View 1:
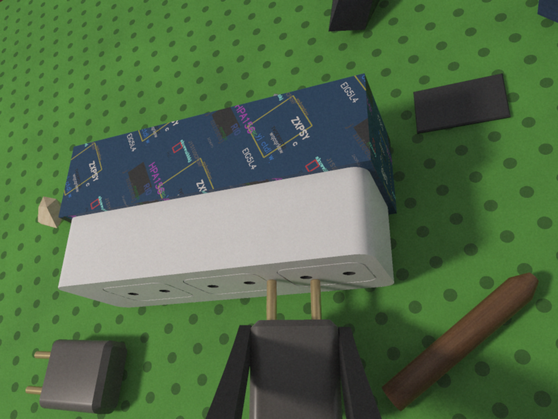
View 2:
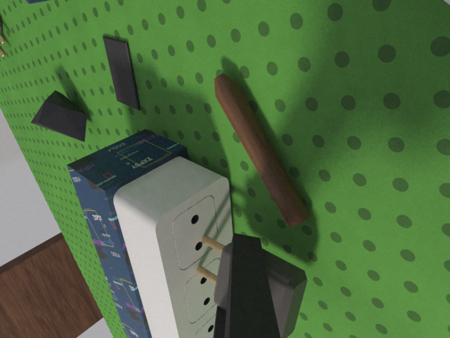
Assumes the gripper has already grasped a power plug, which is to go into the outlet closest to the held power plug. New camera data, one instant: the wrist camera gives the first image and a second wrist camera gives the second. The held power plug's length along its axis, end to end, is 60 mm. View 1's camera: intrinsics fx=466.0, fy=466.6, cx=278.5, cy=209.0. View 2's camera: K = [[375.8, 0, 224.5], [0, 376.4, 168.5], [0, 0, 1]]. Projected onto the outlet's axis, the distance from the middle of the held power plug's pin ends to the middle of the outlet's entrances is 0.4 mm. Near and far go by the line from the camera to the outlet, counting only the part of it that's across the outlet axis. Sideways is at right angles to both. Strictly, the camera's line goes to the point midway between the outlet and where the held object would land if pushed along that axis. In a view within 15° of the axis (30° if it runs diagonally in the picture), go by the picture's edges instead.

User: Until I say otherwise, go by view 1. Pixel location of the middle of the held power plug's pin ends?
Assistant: (293, 280)
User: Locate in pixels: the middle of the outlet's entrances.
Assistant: (327, 275)
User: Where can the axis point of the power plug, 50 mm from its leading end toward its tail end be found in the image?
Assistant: (295, 404)
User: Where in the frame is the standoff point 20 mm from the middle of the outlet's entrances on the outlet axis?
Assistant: (328, 323)
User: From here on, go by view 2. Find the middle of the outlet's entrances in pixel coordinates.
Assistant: (196, 233)
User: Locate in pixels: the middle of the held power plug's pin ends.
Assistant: (201, 253)
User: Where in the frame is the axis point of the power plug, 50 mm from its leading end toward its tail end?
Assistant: (276, 299)
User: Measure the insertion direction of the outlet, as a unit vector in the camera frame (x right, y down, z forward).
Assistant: [-0.73, -0.33, 0.61]
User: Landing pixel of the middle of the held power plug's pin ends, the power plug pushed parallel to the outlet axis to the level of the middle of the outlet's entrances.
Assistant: (200, 253)
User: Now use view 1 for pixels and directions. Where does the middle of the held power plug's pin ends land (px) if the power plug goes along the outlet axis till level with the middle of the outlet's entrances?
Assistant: (293, 279)
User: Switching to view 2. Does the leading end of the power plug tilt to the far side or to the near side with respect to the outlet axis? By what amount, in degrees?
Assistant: near side, 1°
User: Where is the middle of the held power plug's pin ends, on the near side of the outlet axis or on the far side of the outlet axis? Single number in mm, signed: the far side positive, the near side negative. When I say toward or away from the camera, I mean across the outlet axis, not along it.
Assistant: 13.4
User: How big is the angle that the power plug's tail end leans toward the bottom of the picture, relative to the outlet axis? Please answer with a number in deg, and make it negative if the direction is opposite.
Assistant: -2
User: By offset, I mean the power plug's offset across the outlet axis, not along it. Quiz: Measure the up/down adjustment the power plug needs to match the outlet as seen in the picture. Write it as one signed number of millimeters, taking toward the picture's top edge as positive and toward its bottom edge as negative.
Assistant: +8.0 mm
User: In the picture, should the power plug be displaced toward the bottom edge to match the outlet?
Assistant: No
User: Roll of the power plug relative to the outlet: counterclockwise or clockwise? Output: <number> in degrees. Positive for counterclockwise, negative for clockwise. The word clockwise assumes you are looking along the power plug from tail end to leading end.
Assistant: -21
